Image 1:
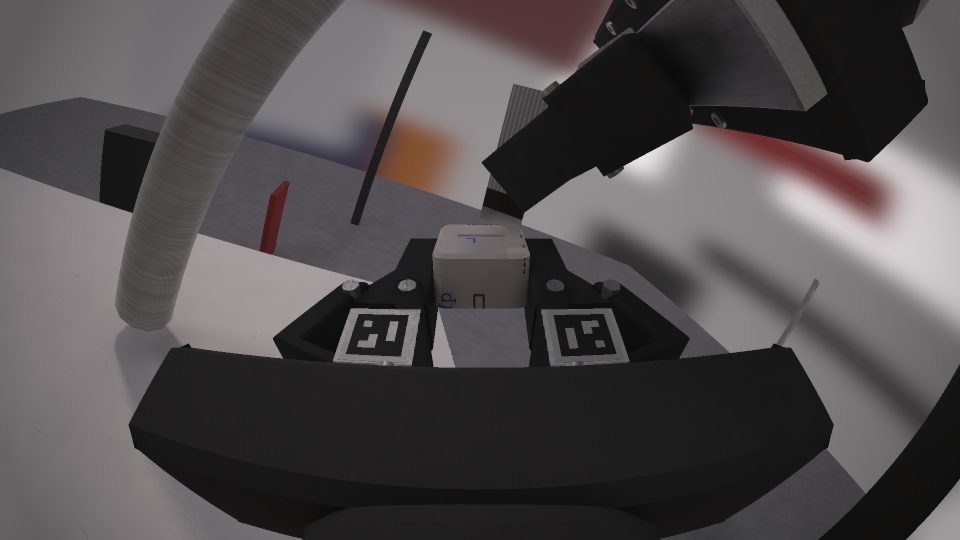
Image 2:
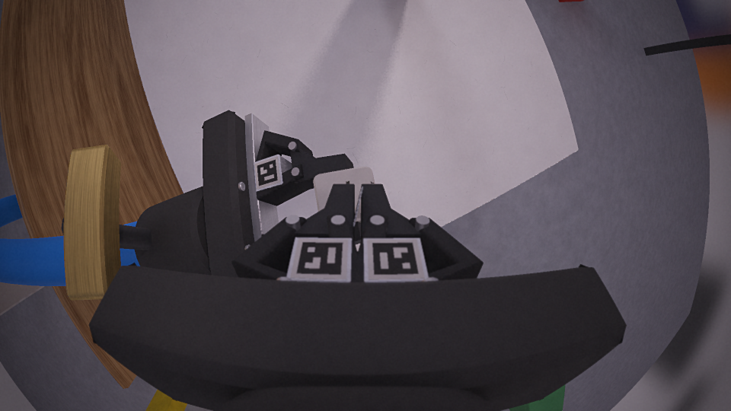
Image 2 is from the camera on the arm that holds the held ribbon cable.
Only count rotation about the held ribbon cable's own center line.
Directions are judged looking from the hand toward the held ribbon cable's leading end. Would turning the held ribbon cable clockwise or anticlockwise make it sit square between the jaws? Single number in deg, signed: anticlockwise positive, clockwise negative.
+12.2
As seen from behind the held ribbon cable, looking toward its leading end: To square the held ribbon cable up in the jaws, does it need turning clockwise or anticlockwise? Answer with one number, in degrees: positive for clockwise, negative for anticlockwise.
-12.2
